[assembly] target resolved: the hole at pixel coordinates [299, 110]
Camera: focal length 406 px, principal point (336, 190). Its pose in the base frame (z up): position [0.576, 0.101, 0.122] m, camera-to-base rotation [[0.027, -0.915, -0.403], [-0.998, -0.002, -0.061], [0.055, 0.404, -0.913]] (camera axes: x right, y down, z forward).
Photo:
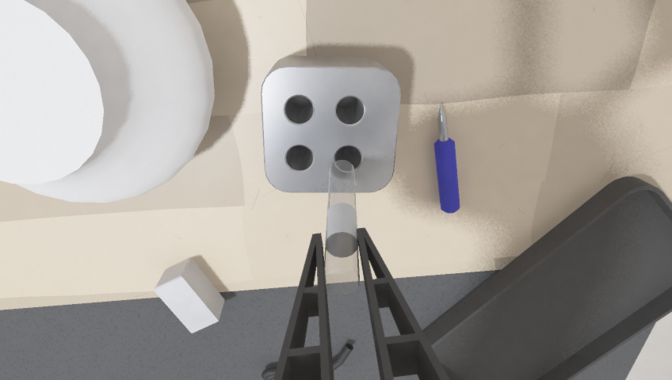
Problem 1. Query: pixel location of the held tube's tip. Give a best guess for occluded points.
(341, 169)
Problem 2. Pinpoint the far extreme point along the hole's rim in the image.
(300, 124)
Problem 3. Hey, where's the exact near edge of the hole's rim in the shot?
(297, 96)
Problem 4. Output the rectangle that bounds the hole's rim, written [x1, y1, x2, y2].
[284, 96, 313, 124]
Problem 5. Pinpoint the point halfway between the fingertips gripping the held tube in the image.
(339, 236)
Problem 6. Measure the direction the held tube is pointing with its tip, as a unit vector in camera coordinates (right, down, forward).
[0.01, -0.53, 0.85]
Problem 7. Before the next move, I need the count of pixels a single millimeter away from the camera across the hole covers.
2.3
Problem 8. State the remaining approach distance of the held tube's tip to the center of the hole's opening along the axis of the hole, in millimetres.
Unclear from nearly end-on: probably 0 to 17 mm. A side view would settle it.
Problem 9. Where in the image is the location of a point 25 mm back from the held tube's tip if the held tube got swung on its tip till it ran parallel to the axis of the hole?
(346, 192)
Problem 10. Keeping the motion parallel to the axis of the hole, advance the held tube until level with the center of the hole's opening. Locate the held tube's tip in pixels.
(341, 168)
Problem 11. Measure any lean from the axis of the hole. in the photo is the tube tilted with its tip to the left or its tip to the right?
right
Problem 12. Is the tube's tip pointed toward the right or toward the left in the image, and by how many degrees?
Toward the right, 4.4°
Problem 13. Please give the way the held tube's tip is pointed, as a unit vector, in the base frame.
[0.14, -0.07, -0.99]
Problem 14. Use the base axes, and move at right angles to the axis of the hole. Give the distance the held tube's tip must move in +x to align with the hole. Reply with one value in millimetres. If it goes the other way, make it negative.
26.5
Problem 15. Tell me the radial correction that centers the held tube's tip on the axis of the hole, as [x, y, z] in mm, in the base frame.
[26.5, 19.2, 0.0]
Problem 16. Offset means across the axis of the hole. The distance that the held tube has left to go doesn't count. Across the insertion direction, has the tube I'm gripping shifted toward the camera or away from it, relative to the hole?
It has shifted away from the camera.
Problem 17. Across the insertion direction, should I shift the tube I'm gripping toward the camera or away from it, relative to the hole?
I should shift it toward the camera.
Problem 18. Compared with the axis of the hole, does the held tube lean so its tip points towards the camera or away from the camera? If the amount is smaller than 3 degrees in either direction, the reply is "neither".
Towards
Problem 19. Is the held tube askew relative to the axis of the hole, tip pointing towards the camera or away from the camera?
Towards
